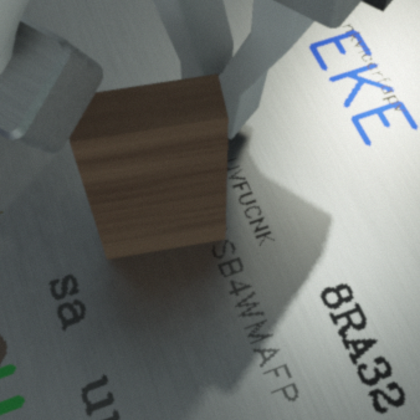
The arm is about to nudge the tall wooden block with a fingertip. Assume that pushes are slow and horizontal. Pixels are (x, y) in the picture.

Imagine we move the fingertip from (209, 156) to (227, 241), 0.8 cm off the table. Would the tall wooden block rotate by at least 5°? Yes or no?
Yes
